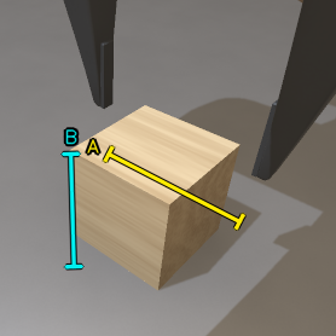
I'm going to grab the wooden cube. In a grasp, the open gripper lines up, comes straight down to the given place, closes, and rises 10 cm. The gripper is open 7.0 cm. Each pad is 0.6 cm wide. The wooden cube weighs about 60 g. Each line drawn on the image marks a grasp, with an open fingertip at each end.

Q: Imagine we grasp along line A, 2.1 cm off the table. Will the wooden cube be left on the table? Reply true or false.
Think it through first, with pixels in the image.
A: Open fingertips: (108, 154) and (239, 221)
Way in: clear.
The fingers overlap it by 2.6 cm from their tips.
Width at the pads: 4.6 cm
Once gripped, the pads press on it head-on.
Weight: about 60 g
Center of mass: (151, 193), 1.2 cm horizontally from the middle of where it's gripped
The pads can hold that.
Answer: false
